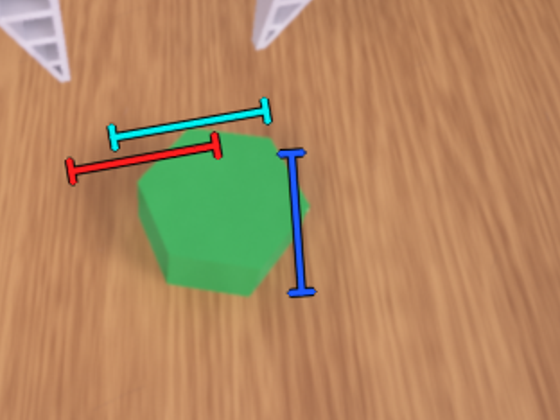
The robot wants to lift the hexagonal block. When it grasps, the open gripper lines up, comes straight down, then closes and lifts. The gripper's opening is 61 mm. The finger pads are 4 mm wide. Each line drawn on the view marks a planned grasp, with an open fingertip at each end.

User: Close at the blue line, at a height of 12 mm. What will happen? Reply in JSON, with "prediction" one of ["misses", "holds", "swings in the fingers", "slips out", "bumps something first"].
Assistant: {"prediction": "slips out"}
